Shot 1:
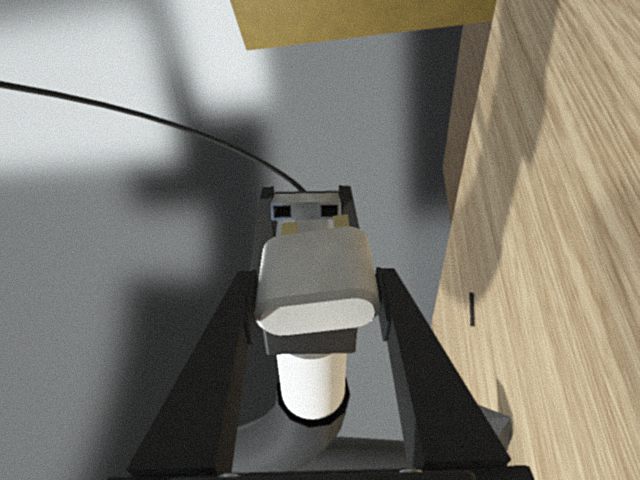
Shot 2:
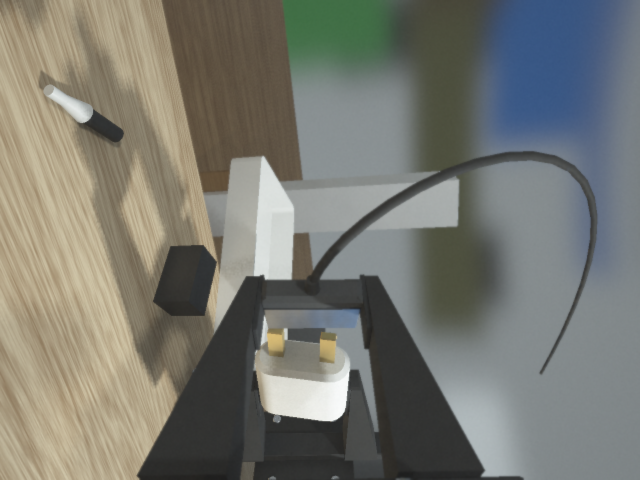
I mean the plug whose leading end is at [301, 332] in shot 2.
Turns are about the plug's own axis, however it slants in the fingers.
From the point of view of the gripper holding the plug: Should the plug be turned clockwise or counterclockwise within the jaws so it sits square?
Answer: clockwise
